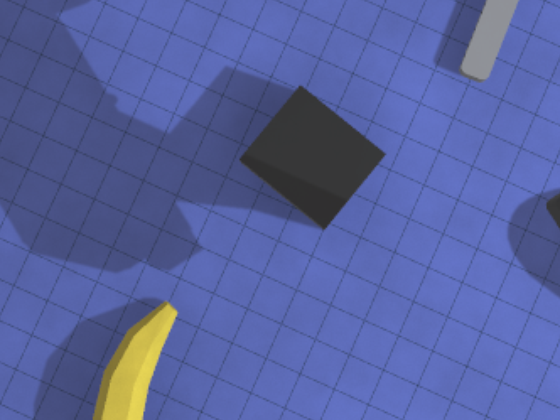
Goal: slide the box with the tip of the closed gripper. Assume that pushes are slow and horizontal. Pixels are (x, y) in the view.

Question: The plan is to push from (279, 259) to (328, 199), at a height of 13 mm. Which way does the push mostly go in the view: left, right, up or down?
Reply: up

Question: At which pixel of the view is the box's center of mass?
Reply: (312, 158)

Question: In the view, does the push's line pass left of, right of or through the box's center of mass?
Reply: Right of it

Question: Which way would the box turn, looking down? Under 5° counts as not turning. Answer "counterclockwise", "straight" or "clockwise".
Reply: counterclockwise
